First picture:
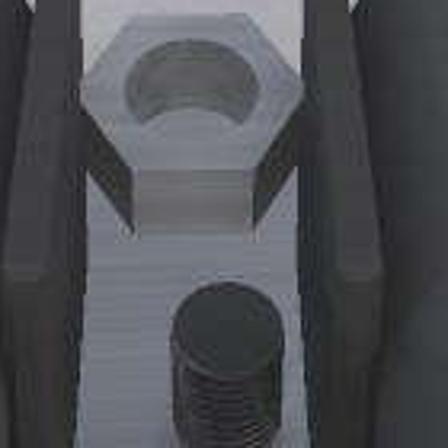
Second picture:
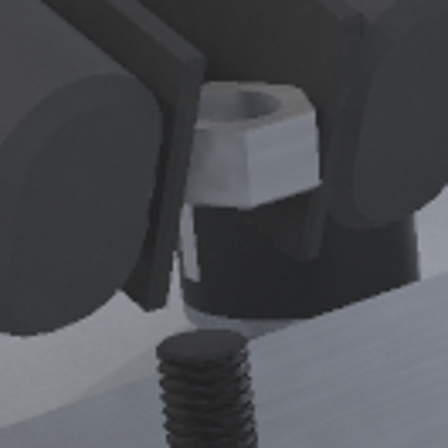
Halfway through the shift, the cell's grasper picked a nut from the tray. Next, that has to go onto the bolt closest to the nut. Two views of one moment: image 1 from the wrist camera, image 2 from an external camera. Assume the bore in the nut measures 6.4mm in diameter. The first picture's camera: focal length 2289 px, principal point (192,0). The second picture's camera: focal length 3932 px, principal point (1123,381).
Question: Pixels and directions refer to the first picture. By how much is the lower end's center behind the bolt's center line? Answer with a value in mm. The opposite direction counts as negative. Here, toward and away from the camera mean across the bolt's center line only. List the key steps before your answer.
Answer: The first picture: lower end at (191,158), bolt at (227,327)
The second picture: lower end at (236,183), bolt at (201,342)
Let g be the gap along the axis, d the offset away from the first picture's camera, and s the offset to the right in the first picture
s ≈ -1.8 mm
In the first picture it looks 8.1 mm out along the axis: 0.52 g + 0.85 d + 0.01 s = 8.1
In the second picture it looks 9.8 mm out along the axis: 0.95 g - 0.25 d - 0.18 s = 9.8
Solving: g = 10.8 mm, d = 3.0 mm
Answer: 3.0
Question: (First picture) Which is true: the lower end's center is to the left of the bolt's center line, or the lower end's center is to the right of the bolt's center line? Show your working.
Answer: Lower end at (191,158), bolt at (227,327)
Gap along the axis ≈ 10.7 mm
Pushed straight on, it lands at (192,278)
Its miss has a component of 34.4 px to the left
Scale that way ≈ 19.37 px/mm
Offset = 34.4 / 19.37 = 1.8 mm
Answer: Left
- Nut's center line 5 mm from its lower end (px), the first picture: (191,90)
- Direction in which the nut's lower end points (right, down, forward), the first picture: [0.00, 0.68, 0.73]
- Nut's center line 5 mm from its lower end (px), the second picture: (230,107)
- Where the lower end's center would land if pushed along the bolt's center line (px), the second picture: (253,343)
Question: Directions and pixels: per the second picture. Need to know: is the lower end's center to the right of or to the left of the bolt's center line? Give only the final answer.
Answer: Right
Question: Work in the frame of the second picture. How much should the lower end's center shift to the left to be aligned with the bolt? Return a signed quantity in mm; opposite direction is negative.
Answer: 3.2
